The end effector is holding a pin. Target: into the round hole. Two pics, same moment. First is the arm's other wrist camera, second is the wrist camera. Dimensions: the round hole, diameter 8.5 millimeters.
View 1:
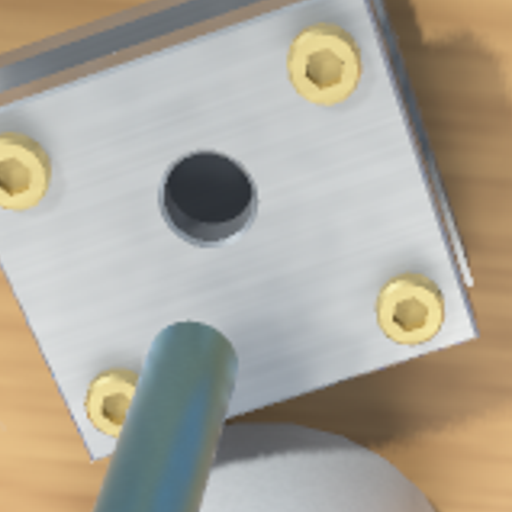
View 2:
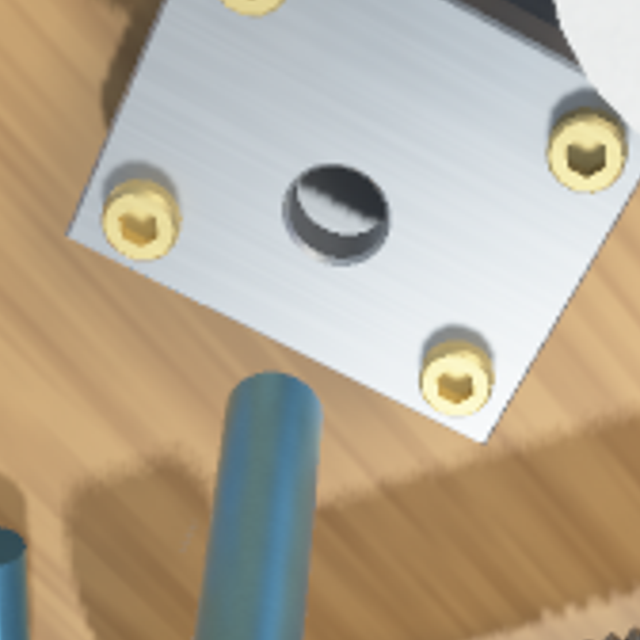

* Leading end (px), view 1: (193, 363)
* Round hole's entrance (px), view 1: (208, 199)
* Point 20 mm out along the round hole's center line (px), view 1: (196, 283)
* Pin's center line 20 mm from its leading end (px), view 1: (154, 487)
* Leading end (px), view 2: (274, 414)
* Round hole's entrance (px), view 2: (336, 215)
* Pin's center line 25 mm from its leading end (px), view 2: (251, 615)
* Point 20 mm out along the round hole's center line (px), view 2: (301, 329)
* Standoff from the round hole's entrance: 34.7 mm
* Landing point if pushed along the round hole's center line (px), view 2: (338, 206)
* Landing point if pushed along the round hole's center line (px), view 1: (213, 207)
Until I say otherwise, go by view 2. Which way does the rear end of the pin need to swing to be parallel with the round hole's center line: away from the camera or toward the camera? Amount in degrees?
0°
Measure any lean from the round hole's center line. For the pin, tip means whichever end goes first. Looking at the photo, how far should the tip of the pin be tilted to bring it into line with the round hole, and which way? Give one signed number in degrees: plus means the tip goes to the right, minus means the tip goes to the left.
6°
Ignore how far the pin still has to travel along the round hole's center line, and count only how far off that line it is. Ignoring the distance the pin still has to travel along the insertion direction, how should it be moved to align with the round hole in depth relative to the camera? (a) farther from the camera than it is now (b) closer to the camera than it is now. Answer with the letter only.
a
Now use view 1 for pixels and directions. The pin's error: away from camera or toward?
Away from the camera.
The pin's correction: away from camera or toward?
Toward the camera.
